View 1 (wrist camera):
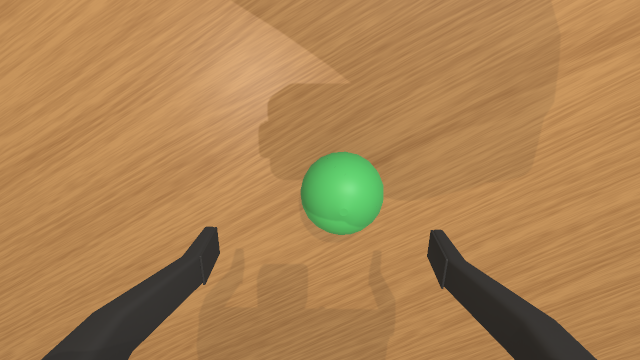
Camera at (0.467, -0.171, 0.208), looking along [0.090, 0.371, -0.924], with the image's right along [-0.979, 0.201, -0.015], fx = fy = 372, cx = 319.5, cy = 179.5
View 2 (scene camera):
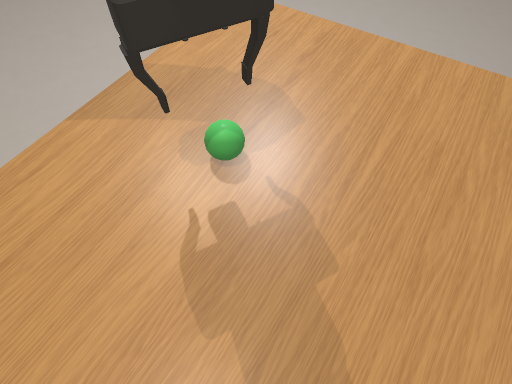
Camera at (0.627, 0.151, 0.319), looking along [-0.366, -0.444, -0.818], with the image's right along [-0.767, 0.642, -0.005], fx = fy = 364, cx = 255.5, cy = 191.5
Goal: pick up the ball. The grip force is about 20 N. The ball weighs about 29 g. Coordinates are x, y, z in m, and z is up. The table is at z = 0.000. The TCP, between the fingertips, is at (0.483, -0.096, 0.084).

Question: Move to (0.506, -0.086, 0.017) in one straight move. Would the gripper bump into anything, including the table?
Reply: Yes.

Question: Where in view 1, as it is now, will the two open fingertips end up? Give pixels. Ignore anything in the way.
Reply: (217, 198) and (360, 200)

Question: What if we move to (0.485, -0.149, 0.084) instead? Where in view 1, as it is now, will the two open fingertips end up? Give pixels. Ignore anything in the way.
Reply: (166, 106) and (409, 108)

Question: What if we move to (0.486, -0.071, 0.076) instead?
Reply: (234, 280) and (422, 283)

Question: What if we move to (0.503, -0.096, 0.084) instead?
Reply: (170, 248) and (377, 251)
